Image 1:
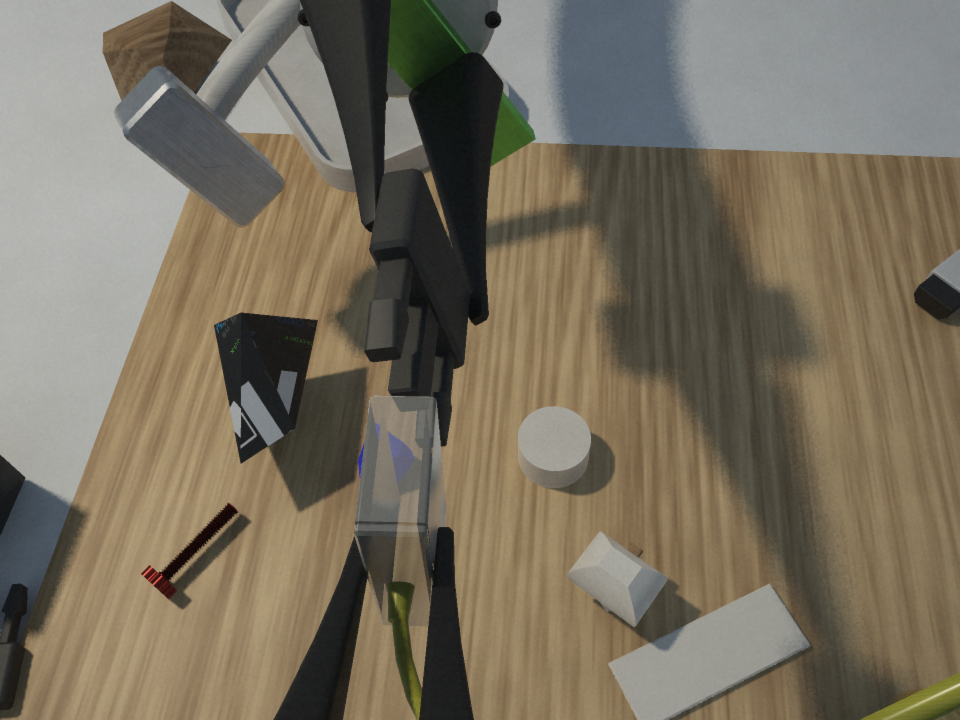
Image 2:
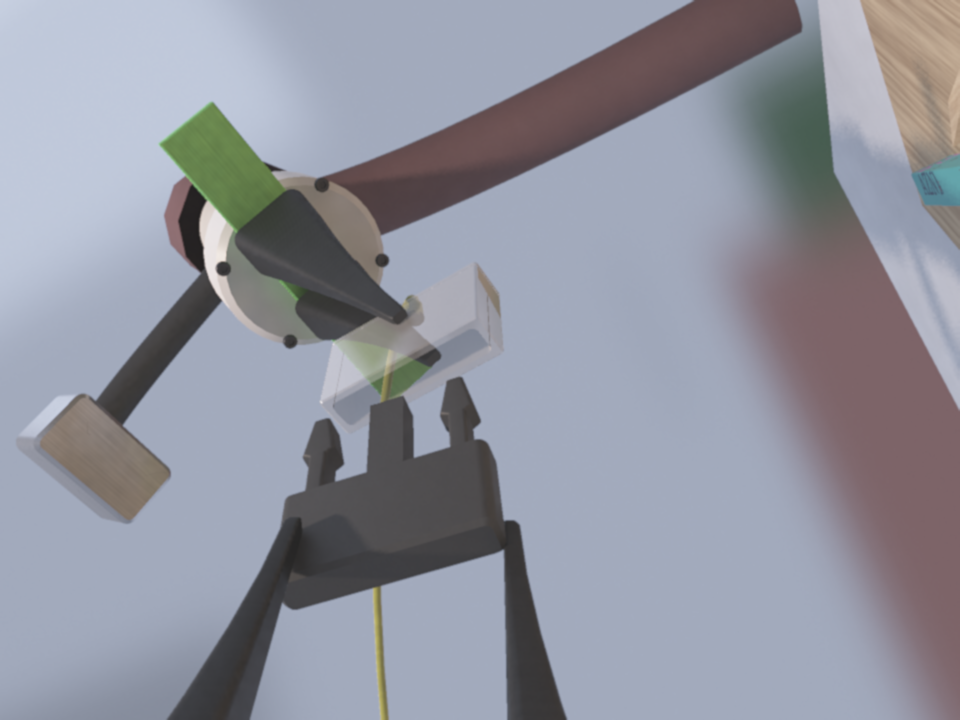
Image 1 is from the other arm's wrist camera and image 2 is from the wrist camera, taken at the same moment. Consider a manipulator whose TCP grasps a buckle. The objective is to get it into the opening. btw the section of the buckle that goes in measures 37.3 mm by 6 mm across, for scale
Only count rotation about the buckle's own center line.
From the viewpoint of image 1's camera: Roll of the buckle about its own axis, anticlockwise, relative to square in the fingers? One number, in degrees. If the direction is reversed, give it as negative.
-19
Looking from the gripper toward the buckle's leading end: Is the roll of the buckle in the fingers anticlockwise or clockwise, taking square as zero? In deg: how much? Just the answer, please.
19° anticlockwise
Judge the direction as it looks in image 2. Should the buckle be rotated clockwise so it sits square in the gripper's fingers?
yes
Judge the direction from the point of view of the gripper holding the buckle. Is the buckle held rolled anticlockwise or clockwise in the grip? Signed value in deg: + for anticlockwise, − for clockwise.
19
